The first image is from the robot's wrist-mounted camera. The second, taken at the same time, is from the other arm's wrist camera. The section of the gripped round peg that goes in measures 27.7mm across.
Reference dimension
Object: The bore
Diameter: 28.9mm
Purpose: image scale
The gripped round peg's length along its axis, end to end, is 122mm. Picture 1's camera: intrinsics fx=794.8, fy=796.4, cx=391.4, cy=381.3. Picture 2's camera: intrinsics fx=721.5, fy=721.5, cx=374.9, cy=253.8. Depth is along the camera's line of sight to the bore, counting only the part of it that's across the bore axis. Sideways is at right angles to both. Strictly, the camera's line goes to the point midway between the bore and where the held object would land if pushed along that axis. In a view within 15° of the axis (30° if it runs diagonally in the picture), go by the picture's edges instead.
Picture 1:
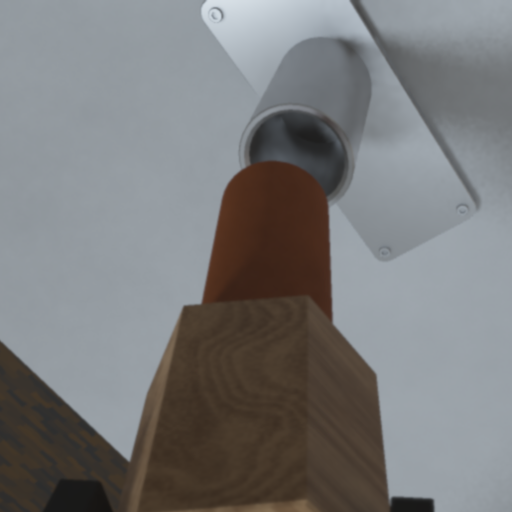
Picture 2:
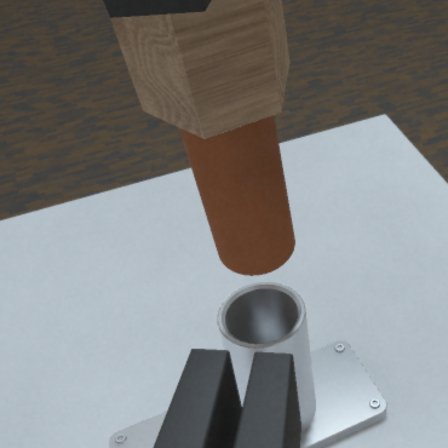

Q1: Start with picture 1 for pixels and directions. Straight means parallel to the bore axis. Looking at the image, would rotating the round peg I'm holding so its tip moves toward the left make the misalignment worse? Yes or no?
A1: Yes

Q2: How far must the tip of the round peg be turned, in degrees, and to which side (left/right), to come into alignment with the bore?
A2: 7 degrees, right

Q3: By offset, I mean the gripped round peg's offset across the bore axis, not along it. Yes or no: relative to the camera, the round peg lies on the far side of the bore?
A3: No

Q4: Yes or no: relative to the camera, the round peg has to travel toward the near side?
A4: No

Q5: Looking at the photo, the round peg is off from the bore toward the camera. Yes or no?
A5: Yes
